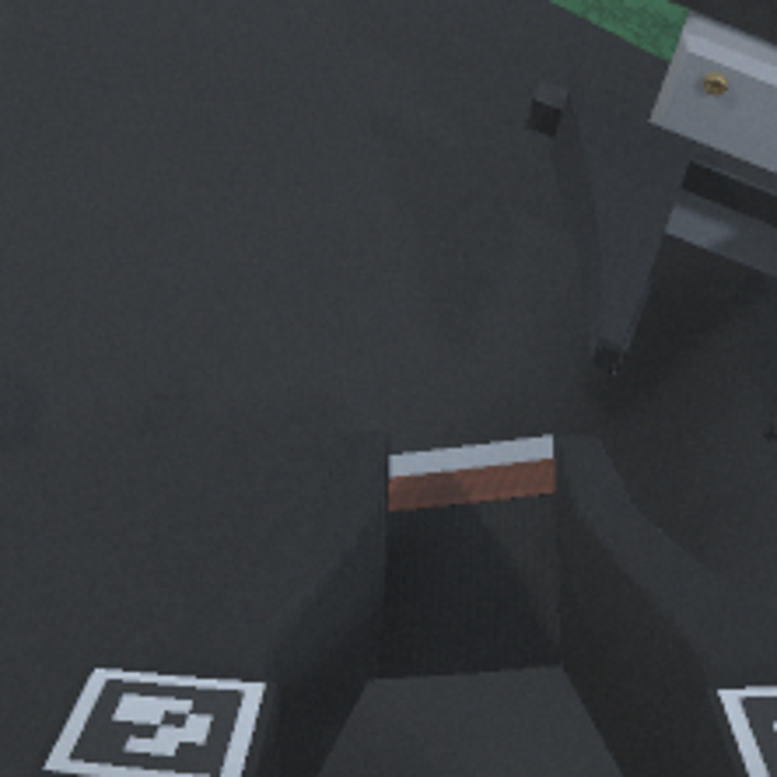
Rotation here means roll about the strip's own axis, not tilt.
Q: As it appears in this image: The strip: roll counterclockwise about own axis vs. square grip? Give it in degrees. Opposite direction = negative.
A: 15
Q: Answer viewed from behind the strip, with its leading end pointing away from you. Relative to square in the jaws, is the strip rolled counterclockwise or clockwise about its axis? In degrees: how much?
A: counterclockwise, 15°
